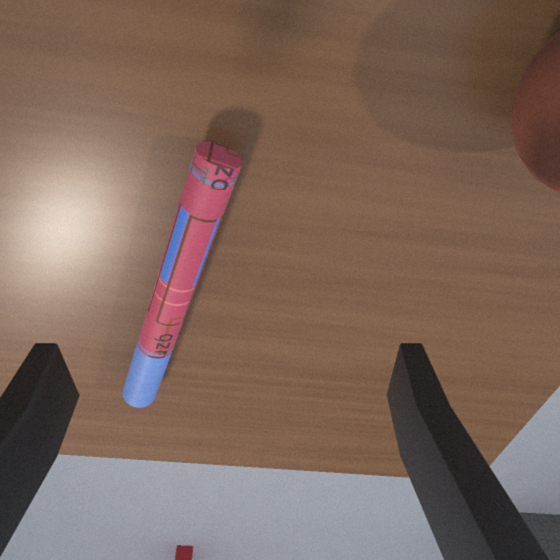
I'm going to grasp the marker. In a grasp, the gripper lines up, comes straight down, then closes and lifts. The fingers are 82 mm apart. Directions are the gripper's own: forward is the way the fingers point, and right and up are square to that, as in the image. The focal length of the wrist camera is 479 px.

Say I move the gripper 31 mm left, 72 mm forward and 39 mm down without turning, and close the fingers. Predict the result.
It's held firmly, and lifts cleanly.
